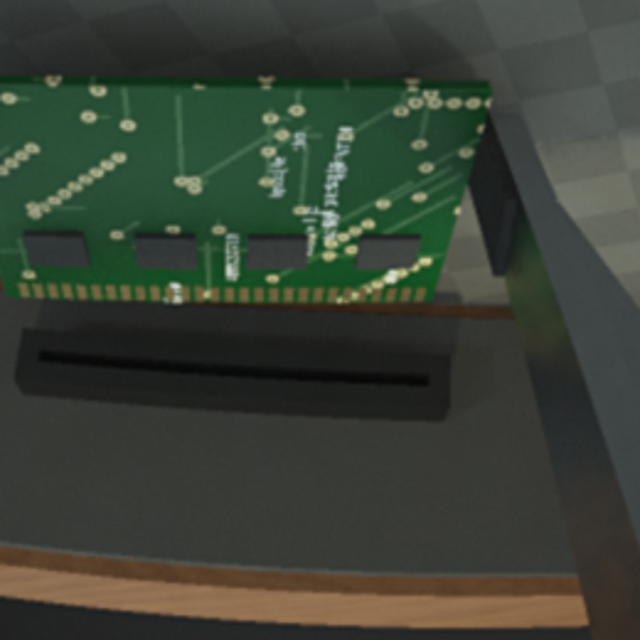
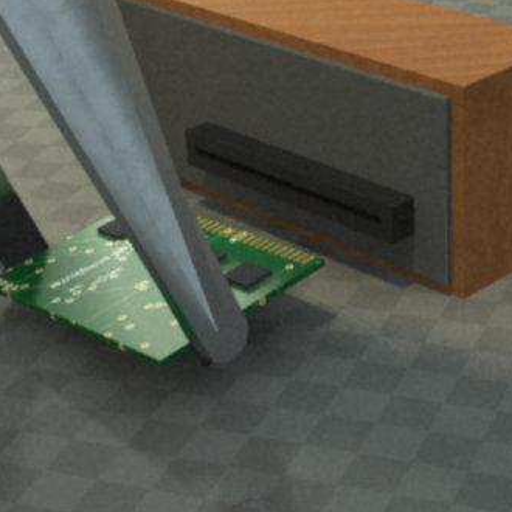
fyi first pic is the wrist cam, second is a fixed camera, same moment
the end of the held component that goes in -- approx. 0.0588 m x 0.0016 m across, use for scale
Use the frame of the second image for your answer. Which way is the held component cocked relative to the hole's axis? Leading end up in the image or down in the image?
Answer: Up
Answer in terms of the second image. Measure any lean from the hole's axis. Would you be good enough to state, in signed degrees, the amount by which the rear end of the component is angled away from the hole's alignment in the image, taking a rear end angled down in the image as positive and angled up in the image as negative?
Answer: +5°
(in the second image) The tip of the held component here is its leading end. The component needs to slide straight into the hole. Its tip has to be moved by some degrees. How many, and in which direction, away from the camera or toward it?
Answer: 4 degrees, away from the camera.
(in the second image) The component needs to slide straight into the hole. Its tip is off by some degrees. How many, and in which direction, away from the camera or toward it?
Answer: 4 degrees, toward the camera.
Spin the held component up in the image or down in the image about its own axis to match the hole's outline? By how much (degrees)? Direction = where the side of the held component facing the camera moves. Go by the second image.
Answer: Down, 4°
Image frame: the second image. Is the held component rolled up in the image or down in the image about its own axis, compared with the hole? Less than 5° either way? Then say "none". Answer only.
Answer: none
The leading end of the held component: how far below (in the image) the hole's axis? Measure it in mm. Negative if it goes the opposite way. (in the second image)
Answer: +4.3
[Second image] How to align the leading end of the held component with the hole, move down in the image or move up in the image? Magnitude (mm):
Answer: Up, 4.3 mm
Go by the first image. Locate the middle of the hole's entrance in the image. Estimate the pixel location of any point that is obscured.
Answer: [232, 370]
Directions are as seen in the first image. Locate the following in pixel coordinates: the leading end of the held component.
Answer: [219, 297]
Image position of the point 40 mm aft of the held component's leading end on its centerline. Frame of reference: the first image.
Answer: [217, 104]
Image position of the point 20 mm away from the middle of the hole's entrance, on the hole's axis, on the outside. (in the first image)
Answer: [229, 317]
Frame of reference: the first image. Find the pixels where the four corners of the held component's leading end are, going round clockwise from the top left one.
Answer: [14, 288], [424, 292], [425, 302], [13, 298]
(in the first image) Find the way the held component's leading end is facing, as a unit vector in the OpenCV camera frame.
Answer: [-0.02, 0.67, 0.75]
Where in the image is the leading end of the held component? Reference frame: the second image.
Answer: [231, 228]
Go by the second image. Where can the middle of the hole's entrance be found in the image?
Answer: [283, 184]
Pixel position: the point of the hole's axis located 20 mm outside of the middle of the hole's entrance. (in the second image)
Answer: [216, 213]
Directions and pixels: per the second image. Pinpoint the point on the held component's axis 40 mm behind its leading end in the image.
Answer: [82, 314]
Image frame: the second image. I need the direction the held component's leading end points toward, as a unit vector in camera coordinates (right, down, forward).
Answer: [0.67, -0.35, 0.65]
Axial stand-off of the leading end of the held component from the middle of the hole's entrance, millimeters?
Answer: 17.5 mm
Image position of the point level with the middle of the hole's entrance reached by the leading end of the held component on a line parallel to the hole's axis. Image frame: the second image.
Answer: [289, 202]
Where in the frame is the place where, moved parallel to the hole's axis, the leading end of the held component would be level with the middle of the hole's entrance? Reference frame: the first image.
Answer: [222, 345]
